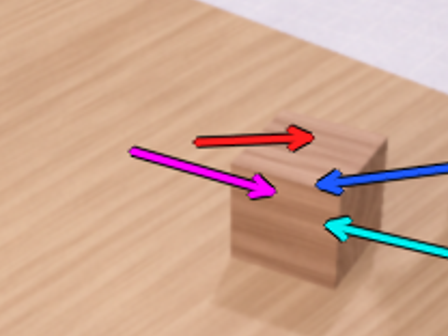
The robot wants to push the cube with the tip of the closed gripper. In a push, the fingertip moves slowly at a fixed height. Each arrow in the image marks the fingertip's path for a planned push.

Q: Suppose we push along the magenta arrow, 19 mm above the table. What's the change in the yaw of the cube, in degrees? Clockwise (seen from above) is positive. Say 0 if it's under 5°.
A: -33
